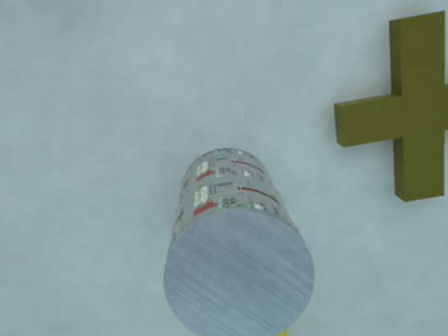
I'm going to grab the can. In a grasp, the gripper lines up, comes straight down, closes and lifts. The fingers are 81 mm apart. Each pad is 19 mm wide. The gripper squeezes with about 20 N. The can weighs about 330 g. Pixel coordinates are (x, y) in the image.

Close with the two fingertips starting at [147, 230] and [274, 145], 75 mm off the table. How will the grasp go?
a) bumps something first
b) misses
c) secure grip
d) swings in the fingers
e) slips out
e
